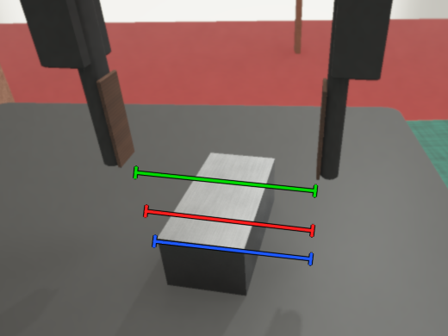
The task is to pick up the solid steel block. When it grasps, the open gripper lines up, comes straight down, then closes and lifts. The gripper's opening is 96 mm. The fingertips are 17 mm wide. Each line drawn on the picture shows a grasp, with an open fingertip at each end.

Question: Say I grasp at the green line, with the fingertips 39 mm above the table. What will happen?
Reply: The fingers miss it, and close on air.
